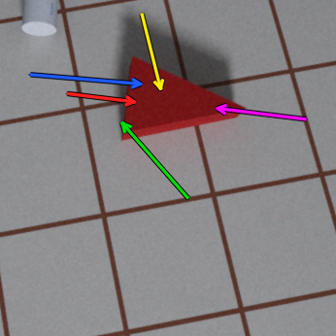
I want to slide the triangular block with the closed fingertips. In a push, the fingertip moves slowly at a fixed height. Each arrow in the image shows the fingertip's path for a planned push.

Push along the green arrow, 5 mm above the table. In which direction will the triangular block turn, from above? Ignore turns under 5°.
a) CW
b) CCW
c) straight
a
